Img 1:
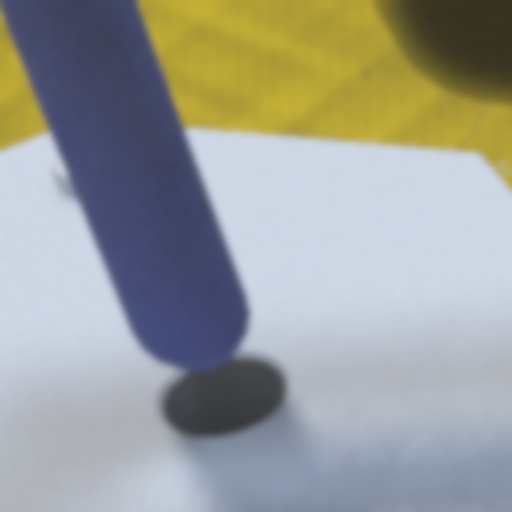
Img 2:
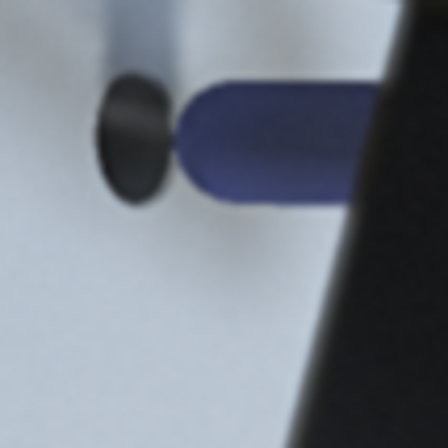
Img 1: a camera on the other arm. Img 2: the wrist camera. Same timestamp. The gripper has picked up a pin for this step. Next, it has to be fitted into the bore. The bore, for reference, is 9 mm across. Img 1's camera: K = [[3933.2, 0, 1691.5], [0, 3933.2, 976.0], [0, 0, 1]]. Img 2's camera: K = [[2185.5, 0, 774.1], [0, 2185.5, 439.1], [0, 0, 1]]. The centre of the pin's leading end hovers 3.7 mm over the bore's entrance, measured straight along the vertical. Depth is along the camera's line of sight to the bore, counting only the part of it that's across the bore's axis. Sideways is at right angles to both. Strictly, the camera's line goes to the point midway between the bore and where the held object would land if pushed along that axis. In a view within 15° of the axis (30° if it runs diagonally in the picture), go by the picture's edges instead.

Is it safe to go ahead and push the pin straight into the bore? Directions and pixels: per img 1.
Yes. It's lined up and straight, so guide it straight in.
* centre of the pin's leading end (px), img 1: (205, 355)
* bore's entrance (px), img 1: (223, 393)
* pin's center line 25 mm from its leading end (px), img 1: (96, 76)
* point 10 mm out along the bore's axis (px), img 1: (182, 288)
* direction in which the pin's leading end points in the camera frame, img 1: [0.01, 0.64, 0.76]
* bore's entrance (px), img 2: (139, 139)
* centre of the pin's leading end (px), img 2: (185, 141)
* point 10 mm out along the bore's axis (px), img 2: (263, 141)
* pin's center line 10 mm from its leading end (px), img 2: (312, 143)
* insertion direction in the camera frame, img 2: [-0.94, -0.06, 0.33]
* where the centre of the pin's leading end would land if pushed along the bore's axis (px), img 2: (140, 140)
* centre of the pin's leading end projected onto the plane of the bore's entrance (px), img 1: (220, 393)
